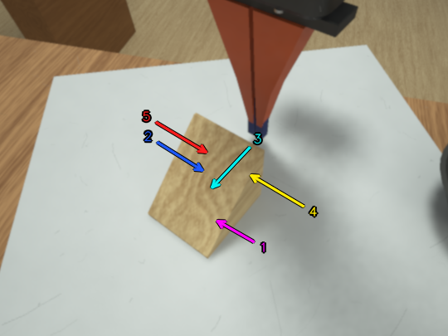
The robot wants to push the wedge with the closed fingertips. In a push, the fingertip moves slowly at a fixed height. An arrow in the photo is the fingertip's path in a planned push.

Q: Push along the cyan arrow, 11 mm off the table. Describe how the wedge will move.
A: It slides along with almost no turn.
